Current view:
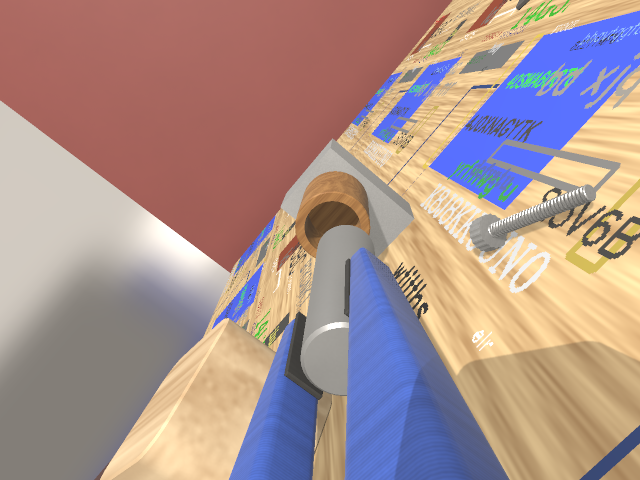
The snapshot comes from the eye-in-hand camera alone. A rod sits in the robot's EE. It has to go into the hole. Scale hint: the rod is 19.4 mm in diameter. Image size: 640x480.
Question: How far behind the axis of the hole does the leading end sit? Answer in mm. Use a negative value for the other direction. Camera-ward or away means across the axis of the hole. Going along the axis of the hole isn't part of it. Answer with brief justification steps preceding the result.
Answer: Leading end at [345, 251], hole at [332, 228]
Gap along the axis ≈ 11.2 mm
Pushed straight in, it lands at [346, 239]
Its miss has a component of 10.2 px away from the viewer
Scale that way ≈ 2.63 px/mm
Offset = 10.2 / 2.63 = 3.9 mm
So: 3.9
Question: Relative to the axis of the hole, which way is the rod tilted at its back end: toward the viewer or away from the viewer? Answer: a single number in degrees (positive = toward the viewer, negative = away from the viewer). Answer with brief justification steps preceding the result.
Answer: Leading end at [345, 251]
50 mm back along its center line: [344, 324]
If it were straight, that would be at [342, 325]
The difference has a component of 0.9 px toward the viewer
At about 3.48 px/mm, that's 0.9 / 3.48 = 0.3 mm
Its back end leans asin(0.3 / 50) = 0° that way
So: 0
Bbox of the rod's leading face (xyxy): [320, 226, 371, 274]
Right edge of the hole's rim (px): [360, 230]
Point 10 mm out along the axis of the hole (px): [331, 238]
